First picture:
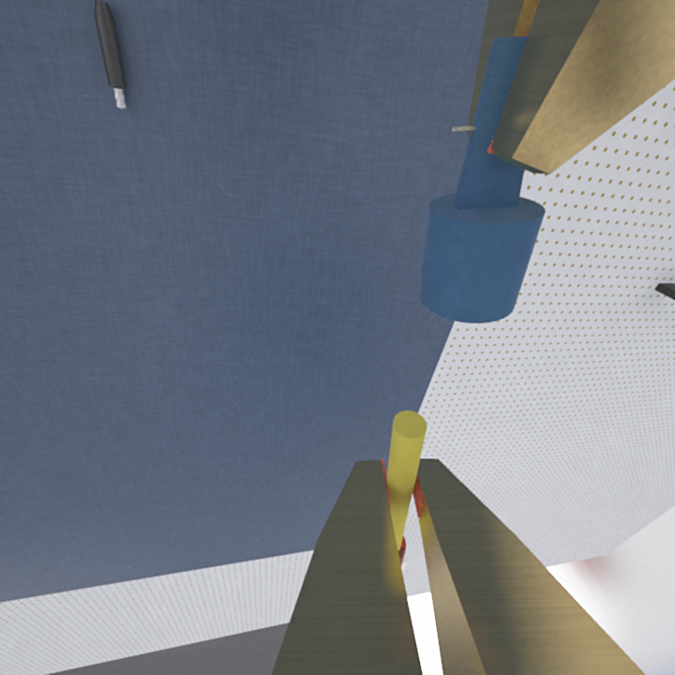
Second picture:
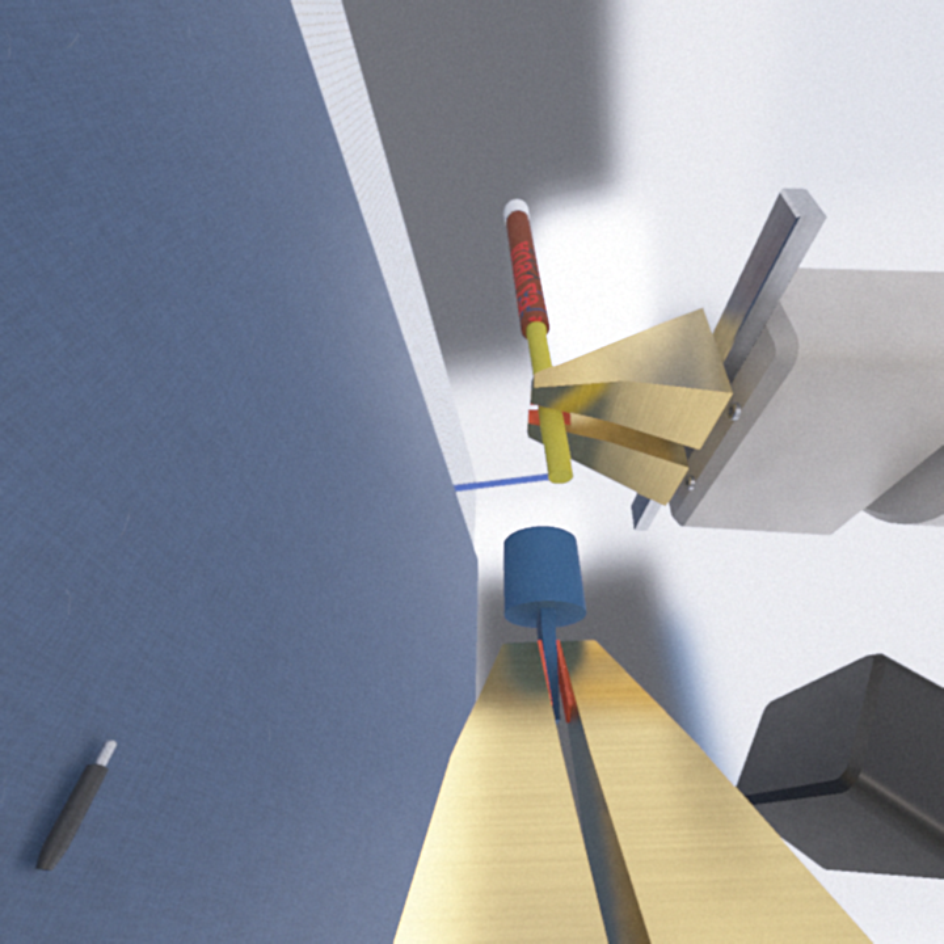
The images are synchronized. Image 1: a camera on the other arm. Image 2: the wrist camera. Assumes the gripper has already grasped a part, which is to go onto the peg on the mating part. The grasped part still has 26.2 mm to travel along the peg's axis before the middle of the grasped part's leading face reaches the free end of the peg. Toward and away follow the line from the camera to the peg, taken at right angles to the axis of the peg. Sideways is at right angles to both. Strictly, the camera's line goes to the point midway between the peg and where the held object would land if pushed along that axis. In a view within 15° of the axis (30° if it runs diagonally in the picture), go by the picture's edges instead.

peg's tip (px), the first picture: [410, 423]
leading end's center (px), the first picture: [464, 298]
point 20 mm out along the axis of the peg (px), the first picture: [421, 358]
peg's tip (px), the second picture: [561, 477]
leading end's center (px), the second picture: [539, 542]
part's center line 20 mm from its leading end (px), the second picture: [545, 625]
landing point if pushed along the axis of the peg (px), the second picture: [528, 457]
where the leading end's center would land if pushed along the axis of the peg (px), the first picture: [443, 388]
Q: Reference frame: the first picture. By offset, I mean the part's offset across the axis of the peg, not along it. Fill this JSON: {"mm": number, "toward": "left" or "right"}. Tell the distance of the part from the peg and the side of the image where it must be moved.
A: {"mm": 6, "toward": "left"}
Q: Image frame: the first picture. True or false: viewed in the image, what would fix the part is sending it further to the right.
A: False
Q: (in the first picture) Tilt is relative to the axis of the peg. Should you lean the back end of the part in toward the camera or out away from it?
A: toward
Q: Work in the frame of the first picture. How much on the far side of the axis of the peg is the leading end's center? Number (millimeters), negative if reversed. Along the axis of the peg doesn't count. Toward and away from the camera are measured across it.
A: +13
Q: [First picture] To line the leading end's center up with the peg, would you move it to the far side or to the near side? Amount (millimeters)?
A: near side, 13 mm
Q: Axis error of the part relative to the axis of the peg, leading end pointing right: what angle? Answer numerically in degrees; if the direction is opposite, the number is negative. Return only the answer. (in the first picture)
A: +1
